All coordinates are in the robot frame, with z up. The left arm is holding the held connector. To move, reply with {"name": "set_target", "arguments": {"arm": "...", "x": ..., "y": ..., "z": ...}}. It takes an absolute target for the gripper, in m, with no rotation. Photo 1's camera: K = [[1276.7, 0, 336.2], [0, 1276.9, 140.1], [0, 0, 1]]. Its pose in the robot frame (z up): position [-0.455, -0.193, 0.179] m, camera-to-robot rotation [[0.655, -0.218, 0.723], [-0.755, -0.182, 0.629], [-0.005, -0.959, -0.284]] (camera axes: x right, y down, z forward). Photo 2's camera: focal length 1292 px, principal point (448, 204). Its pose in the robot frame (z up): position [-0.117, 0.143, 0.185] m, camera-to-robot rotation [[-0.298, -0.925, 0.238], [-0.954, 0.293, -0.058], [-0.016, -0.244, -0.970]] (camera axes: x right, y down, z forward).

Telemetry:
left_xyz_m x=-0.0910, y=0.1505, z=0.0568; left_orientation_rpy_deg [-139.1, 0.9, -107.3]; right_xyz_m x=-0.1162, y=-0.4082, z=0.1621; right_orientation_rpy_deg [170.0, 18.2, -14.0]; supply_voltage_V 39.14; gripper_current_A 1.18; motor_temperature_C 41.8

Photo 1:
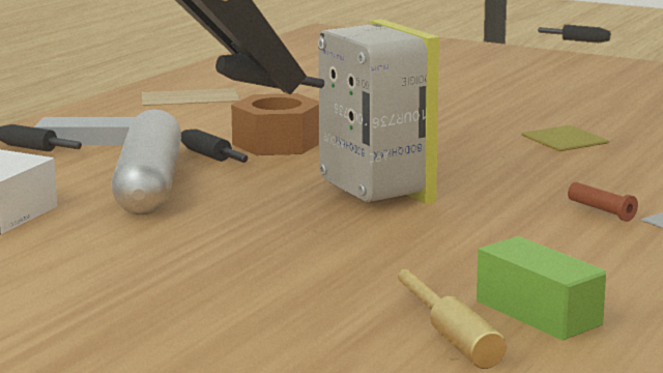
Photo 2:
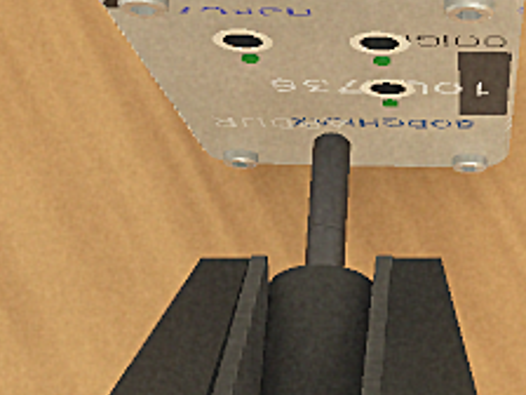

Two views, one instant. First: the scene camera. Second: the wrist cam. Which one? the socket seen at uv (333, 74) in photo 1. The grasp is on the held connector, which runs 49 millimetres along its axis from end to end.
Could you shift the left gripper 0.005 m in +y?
{"name": "set_target", "arguments": {"arm": "left", "x": -0.0910, "y": 0.1555, "z": 0.0568}}

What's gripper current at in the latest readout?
1.18 A
